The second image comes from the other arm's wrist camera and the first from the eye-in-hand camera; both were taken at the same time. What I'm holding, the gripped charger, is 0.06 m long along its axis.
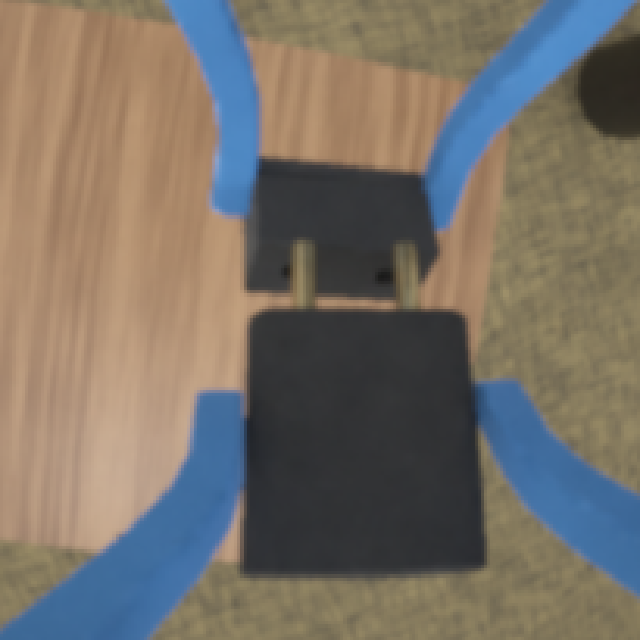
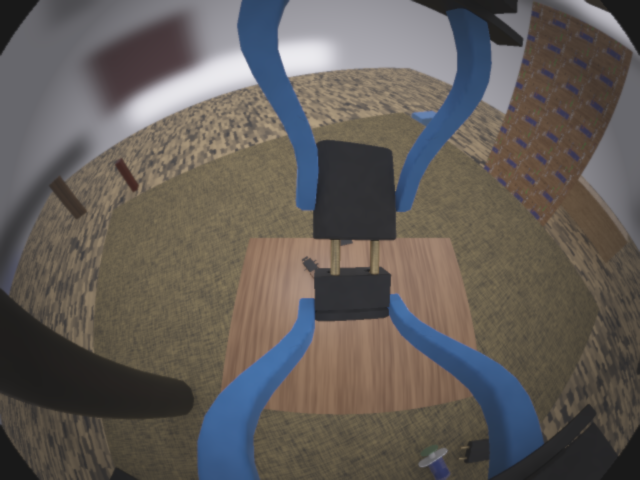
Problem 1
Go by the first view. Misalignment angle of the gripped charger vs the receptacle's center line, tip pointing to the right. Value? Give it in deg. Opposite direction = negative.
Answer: 4
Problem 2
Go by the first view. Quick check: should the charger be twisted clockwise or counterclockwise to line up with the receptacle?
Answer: clockwise
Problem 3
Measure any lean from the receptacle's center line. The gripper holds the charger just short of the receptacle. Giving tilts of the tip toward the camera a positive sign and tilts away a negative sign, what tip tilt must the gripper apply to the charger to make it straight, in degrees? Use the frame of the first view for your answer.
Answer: -7°
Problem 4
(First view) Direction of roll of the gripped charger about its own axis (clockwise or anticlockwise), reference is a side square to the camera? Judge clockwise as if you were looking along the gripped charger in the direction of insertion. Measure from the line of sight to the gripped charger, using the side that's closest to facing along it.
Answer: Clockwise
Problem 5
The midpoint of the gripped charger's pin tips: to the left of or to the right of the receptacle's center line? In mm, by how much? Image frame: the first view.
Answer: Right, 3.3 mm
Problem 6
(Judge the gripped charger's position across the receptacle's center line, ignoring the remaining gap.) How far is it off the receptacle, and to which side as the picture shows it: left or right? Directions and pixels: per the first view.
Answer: 3.3 mm to the right
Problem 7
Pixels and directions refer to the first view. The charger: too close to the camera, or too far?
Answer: Too close
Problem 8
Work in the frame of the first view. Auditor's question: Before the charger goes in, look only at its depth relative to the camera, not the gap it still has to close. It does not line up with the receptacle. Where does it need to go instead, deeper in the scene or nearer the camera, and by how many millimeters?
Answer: Deeper in the scene, 10.6 mm
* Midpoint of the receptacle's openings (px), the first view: (341, 275)
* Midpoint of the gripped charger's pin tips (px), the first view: (354, 245)
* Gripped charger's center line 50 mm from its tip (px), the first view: (363, 514)
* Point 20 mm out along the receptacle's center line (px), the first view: (351, 363)
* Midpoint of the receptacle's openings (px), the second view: (350, 271)
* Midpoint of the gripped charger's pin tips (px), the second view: (355, 274)
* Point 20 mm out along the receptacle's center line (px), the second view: (350, 231)
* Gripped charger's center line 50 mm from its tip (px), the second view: (354, 168)
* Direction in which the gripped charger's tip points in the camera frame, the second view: [-0.01, 1.00, -0.04]
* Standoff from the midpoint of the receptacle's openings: 0.9 mm
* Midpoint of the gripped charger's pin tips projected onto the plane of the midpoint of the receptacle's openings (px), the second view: (355, 276)
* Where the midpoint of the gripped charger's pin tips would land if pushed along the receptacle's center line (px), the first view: (354, 241)
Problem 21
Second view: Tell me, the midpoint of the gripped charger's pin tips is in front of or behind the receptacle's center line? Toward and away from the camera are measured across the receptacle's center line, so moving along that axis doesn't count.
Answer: In front
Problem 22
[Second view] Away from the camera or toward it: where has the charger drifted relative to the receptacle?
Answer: Toward it
